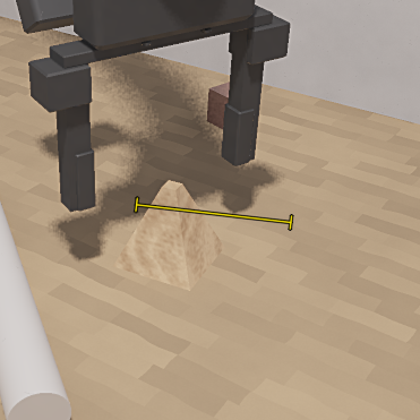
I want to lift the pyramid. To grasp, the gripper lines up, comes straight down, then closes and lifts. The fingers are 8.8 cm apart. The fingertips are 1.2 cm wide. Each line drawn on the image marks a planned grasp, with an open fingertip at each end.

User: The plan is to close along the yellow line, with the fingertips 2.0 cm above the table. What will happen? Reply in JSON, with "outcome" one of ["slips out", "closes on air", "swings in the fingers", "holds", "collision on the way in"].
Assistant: {"outcome": "slips out"}
